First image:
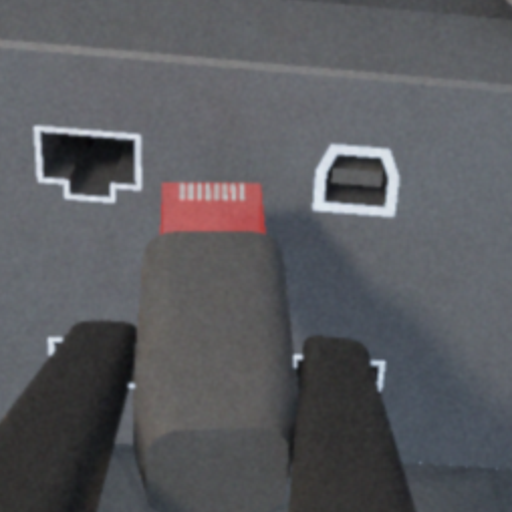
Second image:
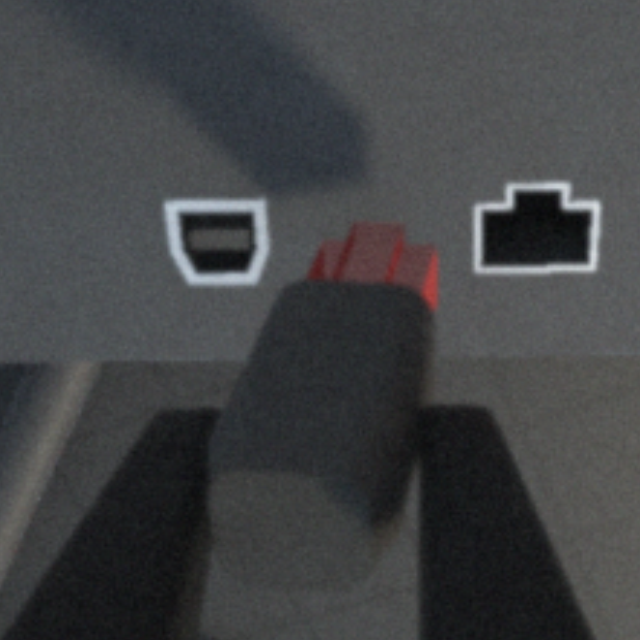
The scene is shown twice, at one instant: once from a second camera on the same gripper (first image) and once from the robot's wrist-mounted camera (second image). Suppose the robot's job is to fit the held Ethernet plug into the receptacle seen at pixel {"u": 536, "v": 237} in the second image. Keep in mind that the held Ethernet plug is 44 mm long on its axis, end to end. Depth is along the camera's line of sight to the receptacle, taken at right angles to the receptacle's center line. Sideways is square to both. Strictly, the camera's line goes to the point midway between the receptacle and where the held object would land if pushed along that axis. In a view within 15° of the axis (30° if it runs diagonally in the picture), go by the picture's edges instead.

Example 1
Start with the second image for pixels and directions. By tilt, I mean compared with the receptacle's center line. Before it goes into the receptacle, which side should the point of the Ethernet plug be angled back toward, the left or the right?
It should be angled back toward the left.
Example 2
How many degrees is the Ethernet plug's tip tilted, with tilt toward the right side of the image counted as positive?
8°
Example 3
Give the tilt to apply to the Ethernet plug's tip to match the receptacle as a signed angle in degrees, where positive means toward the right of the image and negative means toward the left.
-8°
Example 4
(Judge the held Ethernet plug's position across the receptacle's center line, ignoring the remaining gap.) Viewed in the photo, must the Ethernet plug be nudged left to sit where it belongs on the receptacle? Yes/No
No
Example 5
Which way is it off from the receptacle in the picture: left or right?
Left
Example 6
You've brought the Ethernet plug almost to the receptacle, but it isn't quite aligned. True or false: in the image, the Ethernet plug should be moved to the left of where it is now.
False
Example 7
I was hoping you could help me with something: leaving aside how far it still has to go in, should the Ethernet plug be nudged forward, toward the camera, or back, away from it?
back
